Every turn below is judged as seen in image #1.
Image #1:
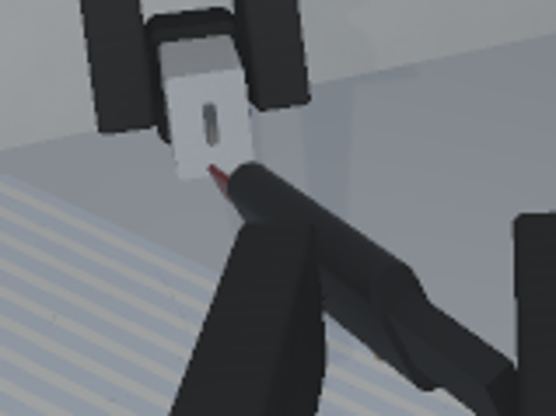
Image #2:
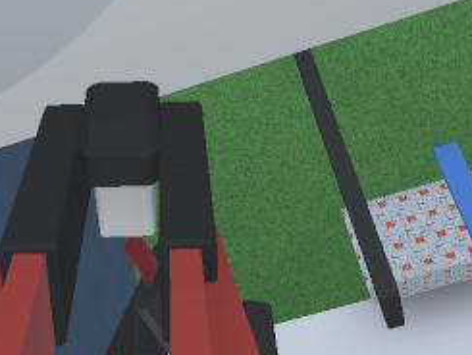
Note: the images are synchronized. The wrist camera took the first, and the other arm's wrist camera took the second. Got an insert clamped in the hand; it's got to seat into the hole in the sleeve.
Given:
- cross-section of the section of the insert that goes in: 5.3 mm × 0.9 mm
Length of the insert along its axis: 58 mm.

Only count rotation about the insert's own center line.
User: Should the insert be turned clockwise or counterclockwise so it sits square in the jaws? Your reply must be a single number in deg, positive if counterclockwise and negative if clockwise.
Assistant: -22

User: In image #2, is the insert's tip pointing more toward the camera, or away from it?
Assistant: Toward
